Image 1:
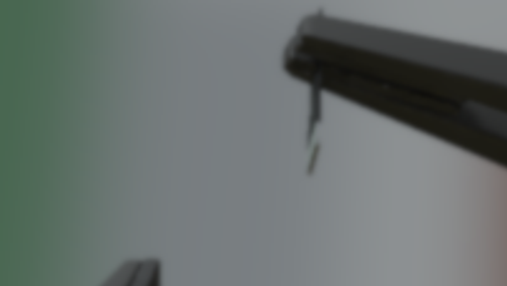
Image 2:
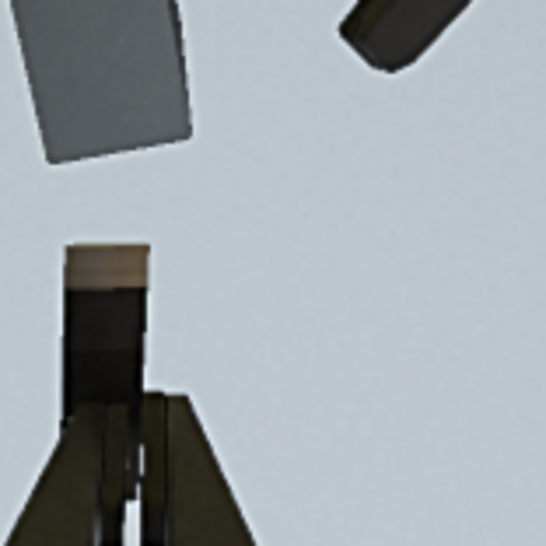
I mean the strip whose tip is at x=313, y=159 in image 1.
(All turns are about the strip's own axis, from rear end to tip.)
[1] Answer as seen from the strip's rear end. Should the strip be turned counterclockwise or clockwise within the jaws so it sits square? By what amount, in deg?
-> 12° counterclockwise
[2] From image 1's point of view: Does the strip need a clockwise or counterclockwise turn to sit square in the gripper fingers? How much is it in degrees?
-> 12° clockwise
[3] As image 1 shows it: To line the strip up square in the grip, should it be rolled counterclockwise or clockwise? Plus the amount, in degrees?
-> 12° clockwise
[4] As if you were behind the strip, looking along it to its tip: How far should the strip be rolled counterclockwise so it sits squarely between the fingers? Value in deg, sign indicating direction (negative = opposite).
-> +12
